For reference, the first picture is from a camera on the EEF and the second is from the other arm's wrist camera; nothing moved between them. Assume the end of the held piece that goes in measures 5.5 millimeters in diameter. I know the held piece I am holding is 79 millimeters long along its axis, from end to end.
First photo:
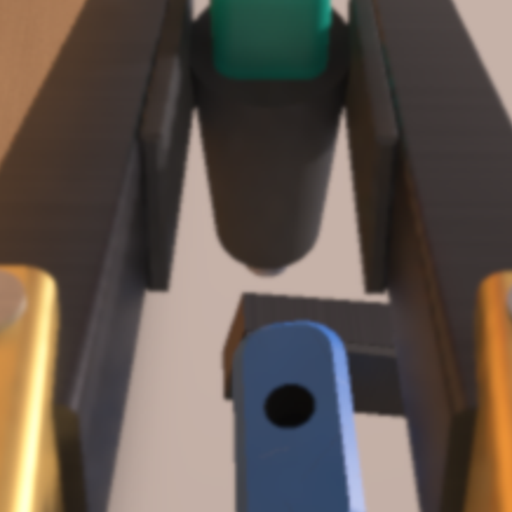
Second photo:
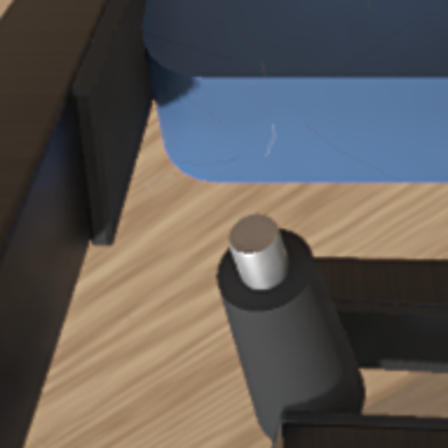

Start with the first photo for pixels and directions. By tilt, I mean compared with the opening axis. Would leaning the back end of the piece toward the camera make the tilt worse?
Yes
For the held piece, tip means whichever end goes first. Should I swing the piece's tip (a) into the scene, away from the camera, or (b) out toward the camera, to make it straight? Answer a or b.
b
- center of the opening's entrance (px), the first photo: [289, 405]
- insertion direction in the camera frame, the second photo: [0.00, -0.69, -0.72]
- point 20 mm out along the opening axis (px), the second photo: [309, 240]
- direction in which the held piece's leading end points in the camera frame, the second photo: [-0.16, -0.75, -0.64]
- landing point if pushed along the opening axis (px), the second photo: [241, 125]
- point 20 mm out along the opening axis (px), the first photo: [272, 294]
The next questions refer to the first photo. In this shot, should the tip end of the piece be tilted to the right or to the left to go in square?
It should be tilted to the right.
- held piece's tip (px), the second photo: [253, 233]
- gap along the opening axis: 19 mm
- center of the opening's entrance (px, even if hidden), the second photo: [306, 127]
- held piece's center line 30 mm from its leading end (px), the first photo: [269, 73]
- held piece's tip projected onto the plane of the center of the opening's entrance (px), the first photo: [284, 362]
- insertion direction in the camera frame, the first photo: [0.10, 0.78, 0.61]
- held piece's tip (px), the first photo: [267, 256]
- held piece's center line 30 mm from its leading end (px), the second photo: [304, 380]
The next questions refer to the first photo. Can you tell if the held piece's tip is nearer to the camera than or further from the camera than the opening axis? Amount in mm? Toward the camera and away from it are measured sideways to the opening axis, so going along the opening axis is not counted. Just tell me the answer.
further, 6 mm
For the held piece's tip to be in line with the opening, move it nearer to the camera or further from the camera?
nearer
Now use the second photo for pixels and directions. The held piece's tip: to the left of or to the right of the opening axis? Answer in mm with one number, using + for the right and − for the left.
-6
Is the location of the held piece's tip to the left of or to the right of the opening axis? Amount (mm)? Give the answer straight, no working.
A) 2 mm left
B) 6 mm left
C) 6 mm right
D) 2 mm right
B
